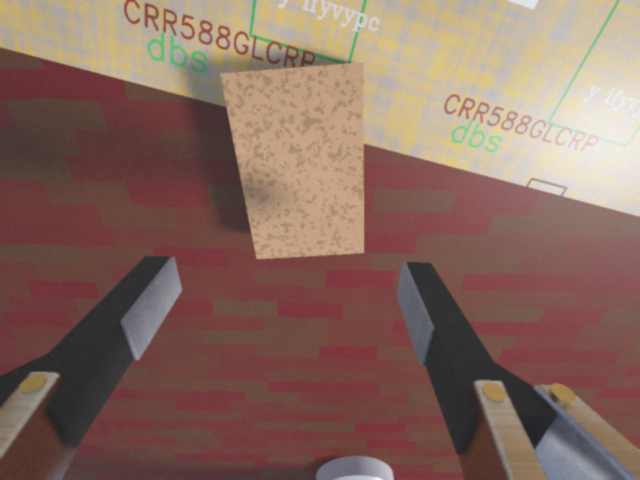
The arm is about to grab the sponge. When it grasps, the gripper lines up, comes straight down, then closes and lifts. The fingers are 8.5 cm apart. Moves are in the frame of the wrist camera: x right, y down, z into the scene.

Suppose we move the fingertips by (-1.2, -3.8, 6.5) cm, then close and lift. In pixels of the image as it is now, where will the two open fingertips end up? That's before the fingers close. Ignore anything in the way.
(207, 198) and (351, 202)

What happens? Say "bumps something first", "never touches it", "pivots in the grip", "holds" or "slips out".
bumps something first

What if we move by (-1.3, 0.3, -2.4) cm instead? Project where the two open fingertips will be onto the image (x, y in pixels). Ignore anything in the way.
(100, 291) and (376, 298)

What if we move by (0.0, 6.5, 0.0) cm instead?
(178, 442) and (399, 445)

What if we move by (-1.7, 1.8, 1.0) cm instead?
(149, 313) and (353, 317)

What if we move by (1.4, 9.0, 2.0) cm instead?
(231, 468) and (419, 471)

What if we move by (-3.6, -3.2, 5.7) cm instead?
(160, 205) and (310, 209)

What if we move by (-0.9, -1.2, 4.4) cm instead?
(199, 242) and (361, 245)

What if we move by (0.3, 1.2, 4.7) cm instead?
(224, 287) and (383, 291)

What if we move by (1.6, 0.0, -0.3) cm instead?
(217, 274) and (442, 279)
